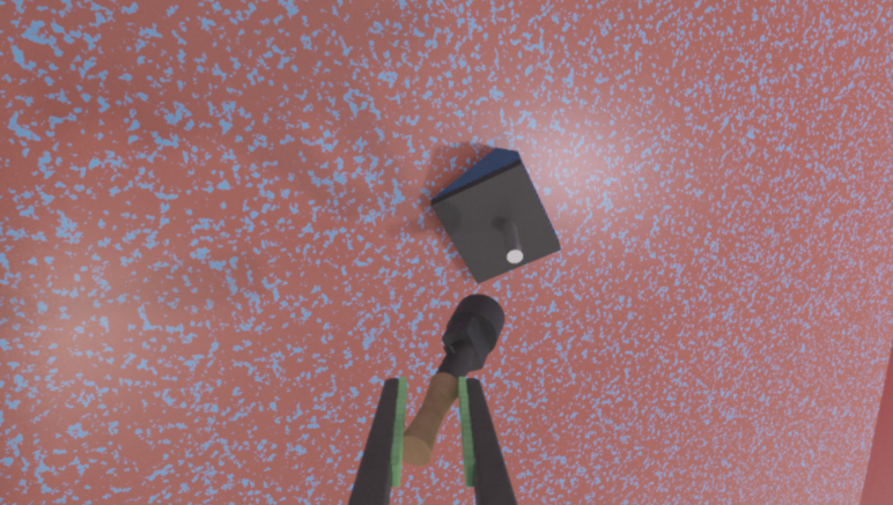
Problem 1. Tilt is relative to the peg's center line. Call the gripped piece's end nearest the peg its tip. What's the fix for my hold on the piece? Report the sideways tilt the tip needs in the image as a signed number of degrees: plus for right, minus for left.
-16°
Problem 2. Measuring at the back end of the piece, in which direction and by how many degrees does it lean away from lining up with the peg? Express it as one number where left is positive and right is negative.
+16°
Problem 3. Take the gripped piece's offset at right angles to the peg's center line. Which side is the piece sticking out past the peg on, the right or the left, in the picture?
left
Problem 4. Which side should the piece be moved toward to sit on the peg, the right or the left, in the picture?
right
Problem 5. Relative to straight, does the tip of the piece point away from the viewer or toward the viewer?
away
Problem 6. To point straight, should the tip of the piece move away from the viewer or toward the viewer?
toward
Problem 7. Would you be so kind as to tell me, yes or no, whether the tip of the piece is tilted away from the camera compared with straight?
Yes
